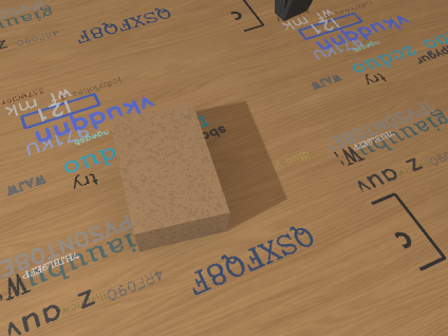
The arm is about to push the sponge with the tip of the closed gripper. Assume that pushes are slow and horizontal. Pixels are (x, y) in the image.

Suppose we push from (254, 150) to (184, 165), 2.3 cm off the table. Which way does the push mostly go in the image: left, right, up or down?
left

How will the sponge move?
It slides along with almost no turn.
